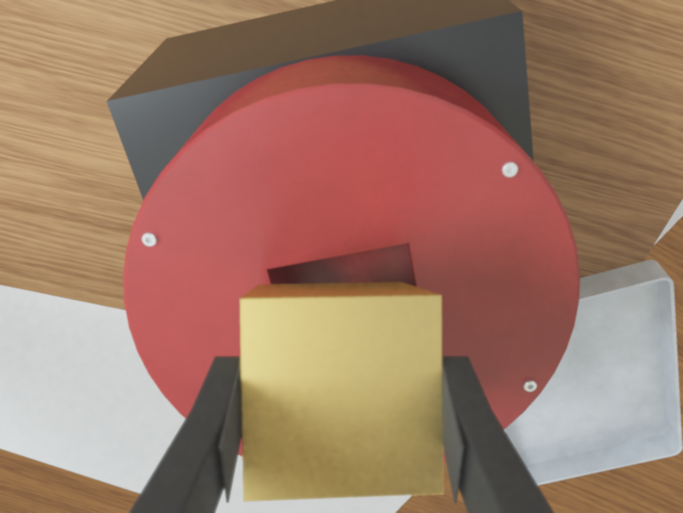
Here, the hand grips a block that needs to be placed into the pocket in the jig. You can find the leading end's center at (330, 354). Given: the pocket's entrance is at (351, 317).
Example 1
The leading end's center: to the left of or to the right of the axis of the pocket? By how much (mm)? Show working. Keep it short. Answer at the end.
Leading end at (330, 354), pocket at (351, 317)
Gap along the axis ≈ 15.5 mm
Pushed straight in, it lands at (331, 332)
Its miss has a component of 19.4 px left
Scale that way ≈ 2.51 px/mm
Offset = 19.4 / 2.51 = 7.7 mm
Answer: left, 7.7 mm

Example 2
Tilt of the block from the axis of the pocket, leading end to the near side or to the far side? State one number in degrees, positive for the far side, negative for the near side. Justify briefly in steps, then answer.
If it were straight, the block would be seen about 35° from end-on
It's seen about 10° from end-on
Its back end leans 35 - 10 = 25° to the near side, so its leading end points to the far side
Answer: 25

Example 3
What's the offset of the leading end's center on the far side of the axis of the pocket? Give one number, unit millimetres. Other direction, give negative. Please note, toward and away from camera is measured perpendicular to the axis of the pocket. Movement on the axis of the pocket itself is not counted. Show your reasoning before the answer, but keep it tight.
Leading end at (330, 354), pocket at (351, 317)
Gap along the axis ≈ 15.5 mm
Pushed straight in, it lands at (331, 332)
Its miss has a component of 15.1 px to the far side
Scale that way ≈ 2.14 px/mm
Offset = 15.1 / 2.14 = 7.1 mm
Answer: 7.1

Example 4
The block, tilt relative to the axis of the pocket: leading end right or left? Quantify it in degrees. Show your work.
Leading end at (330, 354)
50 mm back along its center line: (338, 382)
If it were straight, that would be at (327, 449)
The difference has a component of 10.9 px right
At about 3.31 px/mm, that's 10.9 / 3.31 = 3.3 mm
Its back end leans asin(3.3 / 50) = 4° that way, so its leading end points left
Answer: left, 4 degrees

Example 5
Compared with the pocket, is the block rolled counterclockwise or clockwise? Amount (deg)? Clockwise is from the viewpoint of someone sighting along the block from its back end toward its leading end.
clockwise, 12 degrees
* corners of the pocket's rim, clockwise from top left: (266, 269), (409, 242), (430, 361), (300, 383)
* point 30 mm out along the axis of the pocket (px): (352, 362)
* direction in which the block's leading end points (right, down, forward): [-0.06, -0.01, 1.00]
